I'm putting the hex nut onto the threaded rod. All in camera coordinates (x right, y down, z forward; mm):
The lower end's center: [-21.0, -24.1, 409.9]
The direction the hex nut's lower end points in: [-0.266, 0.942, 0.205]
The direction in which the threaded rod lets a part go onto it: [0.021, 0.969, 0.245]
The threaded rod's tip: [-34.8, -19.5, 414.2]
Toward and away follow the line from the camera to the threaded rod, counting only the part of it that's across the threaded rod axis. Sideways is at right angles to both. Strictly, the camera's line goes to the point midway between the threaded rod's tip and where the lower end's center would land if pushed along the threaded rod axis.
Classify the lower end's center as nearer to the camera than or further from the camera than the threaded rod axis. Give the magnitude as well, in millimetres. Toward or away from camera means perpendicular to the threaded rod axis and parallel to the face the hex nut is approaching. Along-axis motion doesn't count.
nearer, 4.0 mm

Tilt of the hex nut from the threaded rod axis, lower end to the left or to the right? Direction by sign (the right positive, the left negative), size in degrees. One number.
-16.7

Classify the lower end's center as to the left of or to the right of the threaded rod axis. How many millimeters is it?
right, 13.7 mm

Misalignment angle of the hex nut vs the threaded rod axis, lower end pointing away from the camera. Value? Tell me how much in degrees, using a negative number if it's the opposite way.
-0.6
